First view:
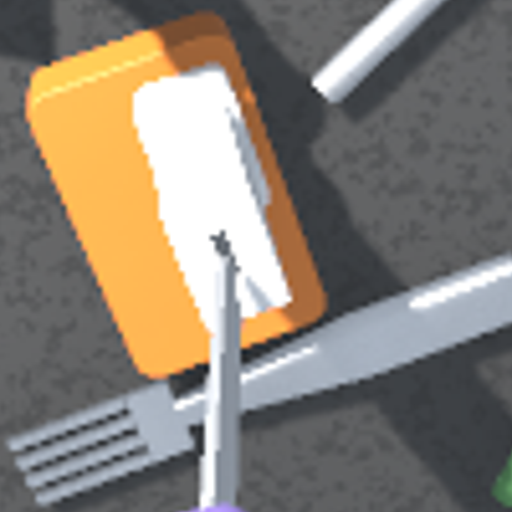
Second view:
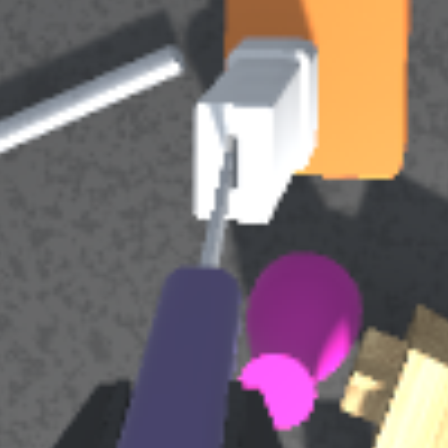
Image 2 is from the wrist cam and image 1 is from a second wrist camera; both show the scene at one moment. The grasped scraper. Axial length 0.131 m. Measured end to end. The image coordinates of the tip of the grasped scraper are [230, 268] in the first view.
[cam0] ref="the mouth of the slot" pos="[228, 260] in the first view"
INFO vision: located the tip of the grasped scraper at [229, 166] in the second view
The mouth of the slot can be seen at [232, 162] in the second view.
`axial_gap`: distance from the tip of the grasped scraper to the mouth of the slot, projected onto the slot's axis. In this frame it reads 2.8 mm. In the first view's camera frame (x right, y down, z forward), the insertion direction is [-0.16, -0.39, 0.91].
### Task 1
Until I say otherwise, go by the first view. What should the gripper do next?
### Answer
Swing the grasped scraper's back end 8 degrees right, pivoting on its tip. Turn it 4 degrees counterclockwise, as seen from its back end. Then slide it straight in.
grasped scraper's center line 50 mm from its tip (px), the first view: [221, 455]
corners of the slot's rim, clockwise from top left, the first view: [209, 235], [224, 229], [246, 285], [231, 290]
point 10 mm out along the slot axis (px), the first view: [234, 288]
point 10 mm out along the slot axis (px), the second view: [221, 178]
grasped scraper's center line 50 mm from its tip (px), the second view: [210, 262]
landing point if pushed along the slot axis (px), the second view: [231, 162]
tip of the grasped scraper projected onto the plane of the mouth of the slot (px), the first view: [228, 261]
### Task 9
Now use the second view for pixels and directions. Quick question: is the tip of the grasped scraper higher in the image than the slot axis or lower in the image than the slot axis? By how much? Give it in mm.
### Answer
higher, 0.1 mm
